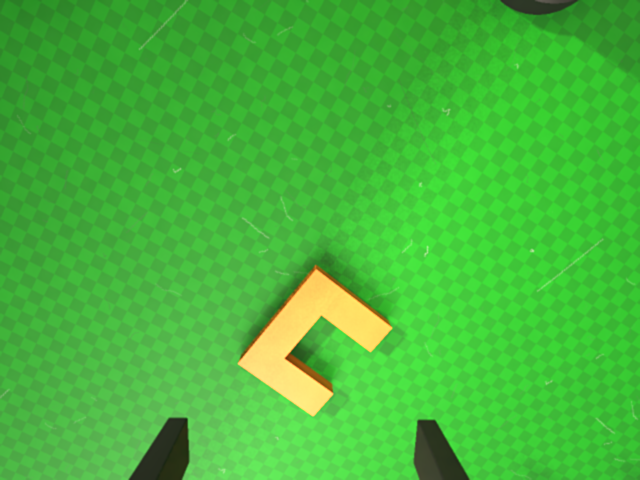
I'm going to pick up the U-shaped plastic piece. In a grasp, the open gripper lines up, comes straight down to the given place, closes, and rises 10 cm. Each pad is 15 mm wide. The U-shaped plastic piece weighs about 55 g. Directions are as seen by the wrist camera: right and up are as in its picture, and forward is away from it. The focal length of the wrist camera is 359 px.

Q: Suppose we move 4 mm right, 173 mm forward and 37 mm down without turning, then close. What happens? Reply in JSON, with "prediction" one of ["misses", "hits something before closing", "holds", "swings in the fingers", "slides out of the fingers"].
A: {"prediction": "hits something before closing"}
